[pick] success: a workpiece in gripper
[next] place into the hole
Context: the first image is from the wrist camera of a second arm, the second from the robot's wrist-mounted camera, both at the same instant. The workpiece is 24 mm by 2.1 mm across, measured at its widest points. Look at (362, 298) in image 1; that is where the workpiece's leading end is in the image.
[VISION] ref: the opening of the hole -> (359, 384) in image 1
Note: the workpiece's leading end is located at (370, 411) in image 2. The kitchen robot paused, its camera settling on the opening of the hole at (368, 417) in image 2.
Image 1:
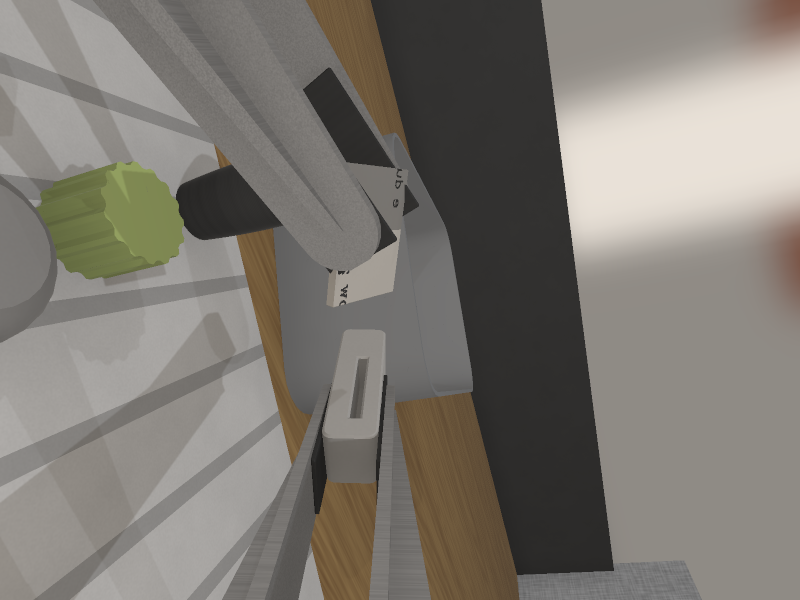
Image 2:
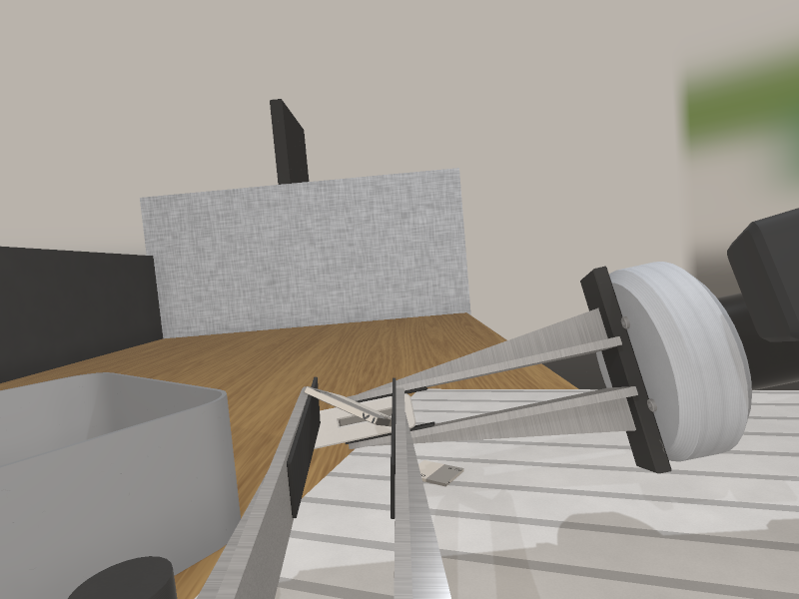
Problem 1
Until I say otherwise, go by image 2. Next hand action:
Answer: Tilt the workpiece's back end 17° right and 3° down in the image, pivoting on its leading end. Twist it 34° counterclockwise, as seen from its back end. Move the workpiece 0.9 mm left and 2.2 mm down in the image. Then slide it straight in.

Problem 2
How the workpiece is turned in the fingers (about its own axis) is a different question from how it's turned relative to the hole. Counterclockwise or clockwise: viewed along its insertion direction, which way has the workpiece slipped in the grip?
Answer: It has slipped clockwise in the grip.

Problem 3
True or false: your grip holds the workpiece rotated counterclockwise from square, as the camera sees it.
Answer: False

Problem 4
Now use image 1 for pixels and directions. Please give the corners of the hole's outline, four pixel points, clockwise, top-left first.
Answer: (358, 357), (367, 357), (360, 416), (349, 416)

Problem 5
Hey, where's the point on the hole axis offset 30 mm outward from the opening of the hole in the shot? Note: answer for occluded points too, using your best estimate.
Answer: (355, 295)

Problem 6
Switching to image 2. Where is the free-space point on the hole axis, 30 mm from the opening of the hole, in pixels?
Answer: (368, 417)

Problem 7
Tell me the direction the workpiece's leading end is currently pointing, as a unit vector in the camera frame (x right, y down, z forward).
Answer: [0.22, 0.29, 0.93]

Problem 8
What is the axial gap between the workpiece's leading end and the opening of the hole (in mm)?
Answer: 30.2 mm

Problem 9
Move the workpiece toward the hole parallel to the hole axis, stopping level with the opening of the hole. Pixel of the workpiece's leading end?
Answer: (370, 411)

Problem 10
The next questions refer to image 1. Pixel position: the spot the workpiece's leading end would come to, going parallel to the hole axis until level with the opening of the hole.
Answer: (365, 387)

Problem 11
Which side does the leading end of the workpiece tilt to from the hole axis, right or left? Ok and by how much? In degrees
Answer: Left, 8°

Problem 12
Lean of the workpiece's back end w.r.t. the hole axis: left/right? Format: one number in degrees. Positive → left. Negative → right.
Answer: -8
